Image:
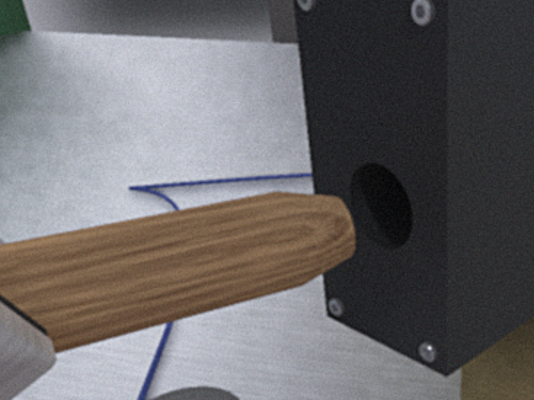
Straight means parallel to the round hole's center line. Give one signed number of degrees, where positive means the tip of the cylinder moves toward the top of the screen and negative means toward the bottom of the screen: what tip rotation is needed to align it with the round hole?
8
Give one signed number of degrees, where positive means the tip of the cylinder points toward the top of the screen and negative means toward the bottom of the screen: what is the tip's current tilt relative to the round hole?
-8
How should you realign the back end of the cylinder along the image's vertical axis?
Tilt it down
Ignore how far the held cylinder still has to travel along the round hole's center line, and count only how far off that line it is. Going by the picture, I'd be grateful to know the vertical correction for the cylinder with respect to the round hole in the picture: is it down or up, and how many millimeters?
Up, 0.9 mm
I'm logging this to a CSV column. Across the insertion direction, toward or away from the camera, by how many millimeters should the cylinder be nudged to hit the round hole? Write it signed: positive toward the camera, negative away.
-2.8
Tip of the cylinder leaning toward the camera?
Yes
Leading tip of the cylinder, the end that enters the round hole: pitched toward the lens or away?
Toward the lens
